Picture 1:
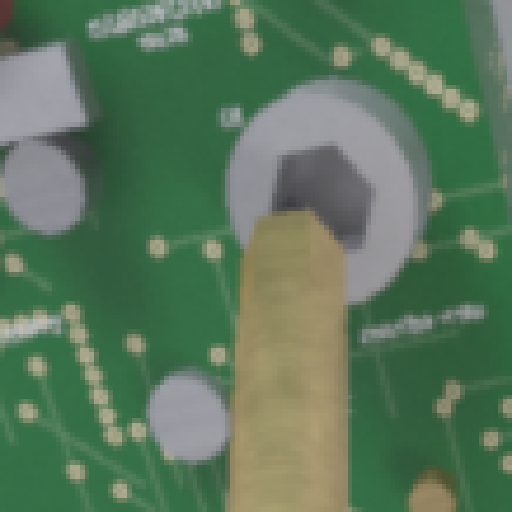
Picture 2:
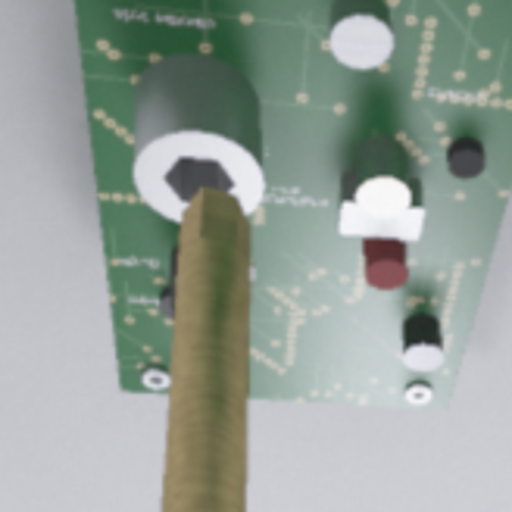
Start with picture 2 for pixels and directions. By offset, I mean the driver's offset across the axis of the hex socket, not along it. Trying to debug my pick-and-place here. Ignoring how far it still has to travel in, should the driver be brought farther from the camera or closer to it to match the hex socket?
Farther
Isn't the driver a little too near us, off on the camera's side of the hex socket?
Yes
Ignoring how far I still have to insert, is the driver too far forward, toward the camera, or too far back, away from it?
It's too far forward.
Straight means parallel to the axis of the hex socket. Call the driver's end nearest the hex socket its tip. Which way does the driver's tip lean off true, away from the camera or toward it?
Away
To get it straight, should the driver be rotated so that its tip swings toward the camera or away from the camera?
Toward the camera
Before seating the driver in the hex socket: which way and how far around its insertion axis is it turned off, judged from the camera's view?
clockwise 7°
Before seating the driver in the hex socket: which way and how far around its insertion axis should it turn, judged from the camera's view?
counterclockwise 7°
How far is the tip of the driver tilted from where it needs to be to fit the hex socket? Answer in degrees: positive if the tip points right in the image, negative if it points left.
+2°
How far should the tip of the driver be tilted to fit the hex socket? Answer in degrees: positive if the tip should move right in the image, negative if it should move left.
-2°
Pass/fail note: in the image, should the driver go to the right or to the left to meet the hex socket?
To the left
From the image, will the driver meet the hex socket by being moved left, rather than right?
Yes
